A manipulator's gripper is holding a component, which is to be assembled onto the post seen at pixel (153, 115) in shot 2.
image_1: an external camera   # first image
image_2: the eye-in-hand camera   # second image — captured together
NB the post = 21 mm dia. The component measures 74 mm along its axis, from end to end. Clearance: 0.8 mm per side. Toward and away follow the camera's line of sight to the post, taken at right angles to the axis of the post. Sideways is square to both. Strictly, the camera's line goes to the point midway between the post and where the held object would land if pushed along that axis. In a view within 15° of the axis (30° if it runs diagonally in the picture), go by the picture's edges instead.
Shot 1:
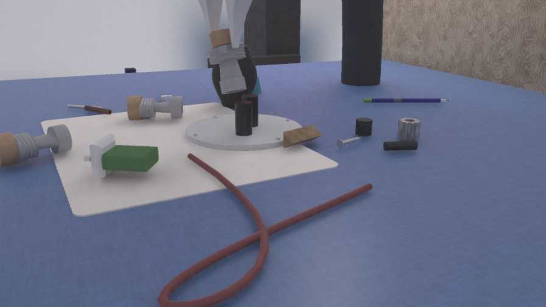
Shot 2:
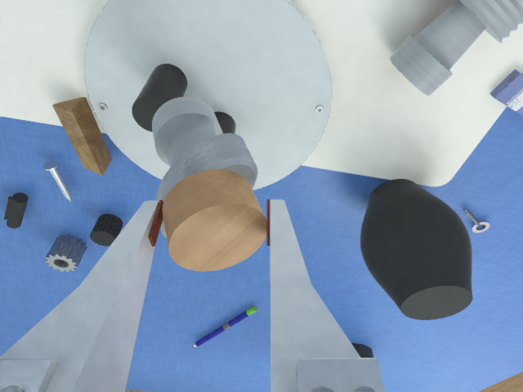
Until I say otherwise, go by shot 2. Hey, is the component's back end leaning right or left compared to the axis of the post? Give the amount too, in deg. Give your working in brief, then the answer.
Leading end at (185, 126)
50 mm back along its center line: (206, 194)
If it were straight, that would be at (161, 196)
The difference has a component of 39.7 px right
At about 2.66 px/mm, that's 39.7 / 2.66 = 14.9 mm
Its back end leans asin(14.9 / 50) = 17° that way, so its leading end points left
Answer: 17 degrees right
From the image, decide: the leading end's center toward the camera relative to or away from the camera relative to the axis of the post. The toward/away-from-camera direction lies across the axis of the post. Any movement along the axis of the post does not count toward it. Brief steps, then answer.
Shot 2: leading end at (185, 126), post at (153, 115)
Shot 1: leading end at (234, 91), post at (243, 102)
Let g be the gap along the axis, d the offset away from shot 2's camera, and s the offset to the right in shot 2
s ≈ 16.0 mm
In shot 2 it looks -2.5 mm out along the axis: 0.57 g + 0.82 d - 0.06 s = -2.5
In shot 1 it looks 13.6 mm out along the axis: 0.98 g + 0.03 d + 0.21 s = 13.6
Solving: g = 10.7 mm, d = -9.3 mm
Answer: Toward
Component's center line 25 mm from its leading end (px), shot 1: (230, 71)
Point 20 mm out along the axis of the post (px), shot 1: (243, 86)
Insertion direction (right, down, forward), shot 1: [0.00, 0.95, 0.32]
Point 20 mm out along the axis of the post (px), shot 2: (142, 137)
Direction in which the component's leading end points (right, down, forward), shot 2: [-0.33, -0.66, 0.68]
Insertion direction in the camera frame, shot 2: [0.00, -0.68, 0.73]
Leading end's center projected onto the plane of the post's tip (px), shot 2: (189, 114)
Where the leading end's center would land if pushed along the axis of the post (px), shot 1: (234, 99)
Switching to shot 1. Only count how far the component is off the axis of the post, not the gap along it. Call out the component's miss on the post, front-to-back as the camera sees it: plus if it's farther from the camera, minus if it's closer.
+14.8 mm
